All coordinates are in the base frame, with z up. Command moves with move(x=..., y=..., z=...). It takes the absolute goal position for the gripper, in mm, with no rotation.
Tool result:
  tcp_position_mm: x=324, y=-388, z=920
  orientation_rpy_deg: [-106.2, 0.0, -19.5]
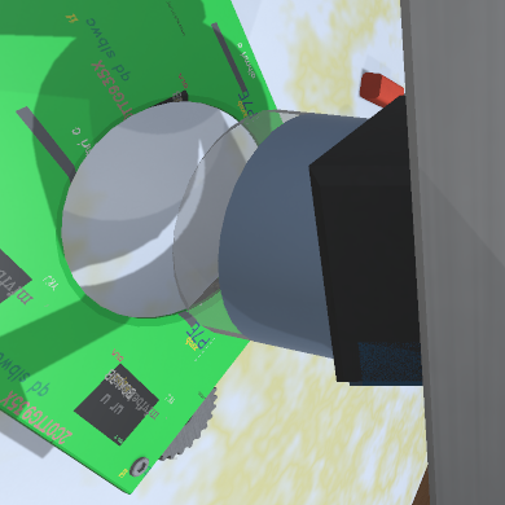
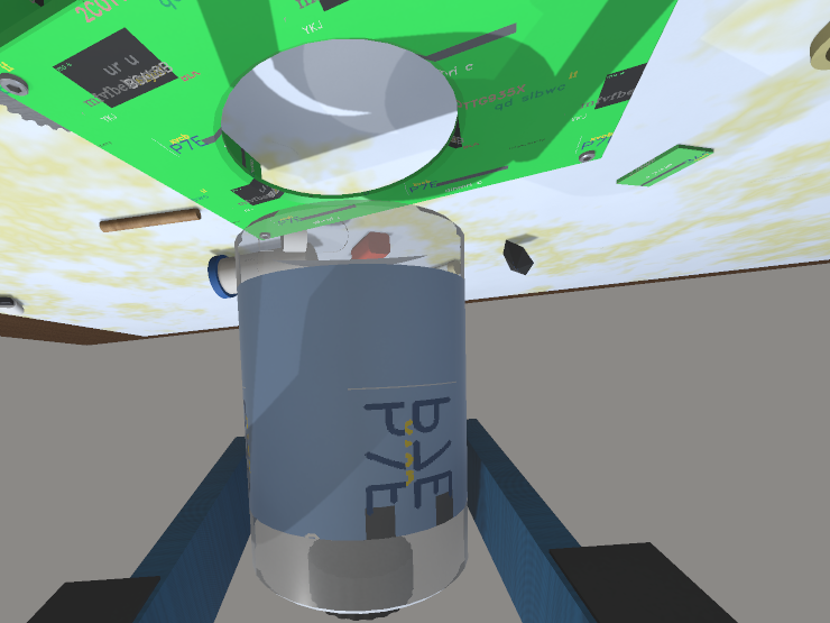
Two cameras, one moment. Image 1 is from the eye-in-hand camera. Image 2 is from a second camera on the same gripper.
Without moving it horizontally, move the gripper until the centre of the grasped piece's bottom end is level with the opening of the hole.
move(x=324, y=-388, z=892)
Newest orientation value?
[-106.2, 0.0, -19.5]
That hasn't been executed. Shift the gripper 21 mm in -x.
move(x=303, y=-388, z=920)
